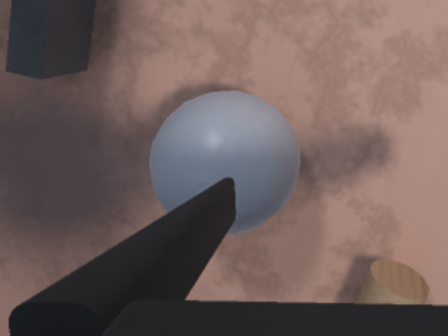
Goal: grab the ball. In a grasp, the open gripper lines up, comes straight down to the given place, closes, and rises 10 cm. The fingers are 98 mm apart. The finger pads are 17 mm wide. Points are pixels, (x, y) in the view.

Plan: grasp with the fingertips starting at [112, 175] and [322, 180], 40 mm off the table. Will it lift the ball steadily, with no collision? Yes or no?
Yes
